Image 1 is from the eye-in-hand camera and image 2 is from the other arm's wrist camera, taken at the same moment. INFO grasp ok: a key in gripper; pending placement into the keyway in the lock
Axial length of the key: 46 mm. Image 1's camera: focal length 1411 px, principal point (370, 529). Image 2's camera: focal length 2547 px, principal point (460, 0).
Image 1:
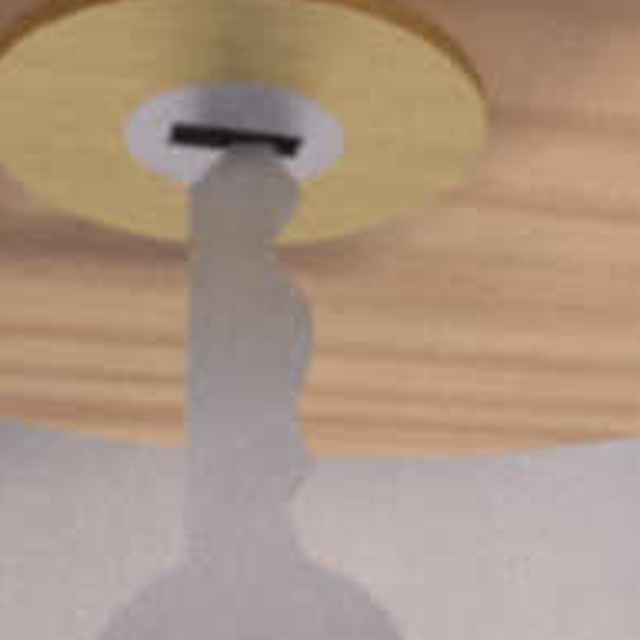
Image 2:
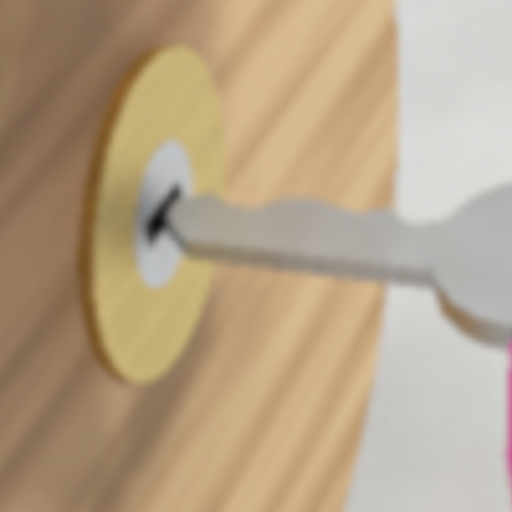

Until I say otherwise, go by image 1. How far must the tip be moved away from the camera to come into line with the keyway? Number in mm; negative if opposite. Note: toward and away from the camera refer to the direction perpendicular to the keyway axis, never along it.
-1.4

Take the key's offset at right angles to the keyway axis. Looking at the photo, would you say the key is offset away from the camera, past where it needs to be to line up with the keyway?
Yes
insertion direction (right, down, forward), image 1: [-0.02, -0.97, 0.22]
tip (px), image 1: (251, 153)
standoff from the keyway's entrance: 0.2 mm
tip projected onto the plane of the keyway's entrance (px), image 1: (251, 151)
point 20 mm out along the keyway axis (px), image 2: (366, 238)
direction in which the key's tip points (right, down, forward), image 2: [-0.96, -0.09, 0.27]
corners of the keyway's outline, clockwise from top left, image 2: (179, 178), (181, 205), (148, 250), (145, 222)

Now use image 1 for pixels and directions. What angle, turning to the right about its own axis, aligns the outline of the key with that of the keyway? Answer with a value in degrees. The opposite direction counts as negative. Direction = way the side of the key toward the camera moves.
+10
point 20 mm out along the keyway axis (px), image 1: (234, 446)

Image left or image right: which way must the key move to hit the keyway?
Image left

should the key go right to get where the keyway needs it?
no
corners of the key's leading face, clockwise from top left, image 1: (233, 143), (270, 144), (269, 163), (233, 162)
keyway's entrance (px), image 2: (163, 214)
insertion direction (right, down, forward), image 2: [-0.96, -0.09, 0.27]
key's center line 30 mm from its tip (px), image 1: (251, 619)
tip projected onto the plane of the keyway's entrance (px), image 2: (170, 218)
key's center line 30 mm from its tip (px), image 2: (476, 255)
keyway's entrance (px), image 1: (235, 140)
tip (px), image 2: (171, 218)
